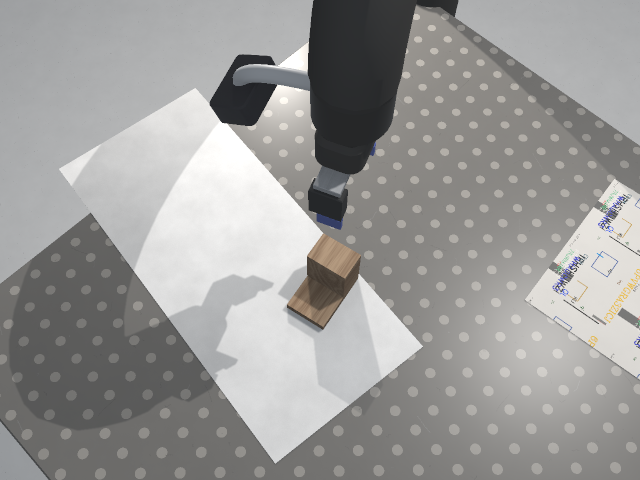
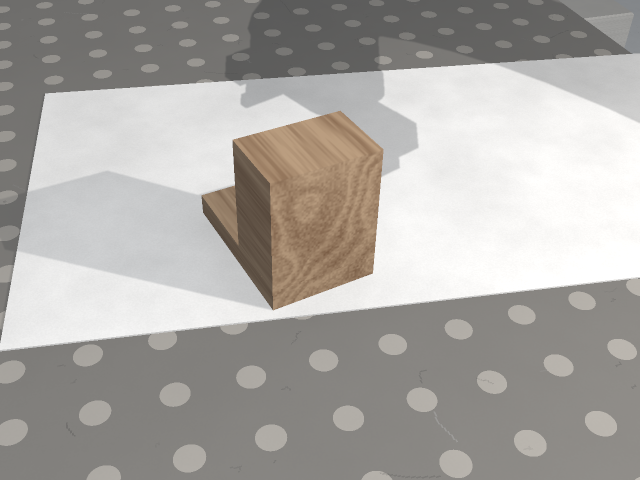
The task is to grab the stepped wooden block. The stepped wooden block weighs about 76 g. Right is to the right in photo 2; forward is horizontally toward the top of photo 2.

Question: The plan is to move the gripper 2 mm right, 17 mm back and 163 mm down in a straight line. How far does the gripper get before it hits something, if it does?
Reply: About 133 mm
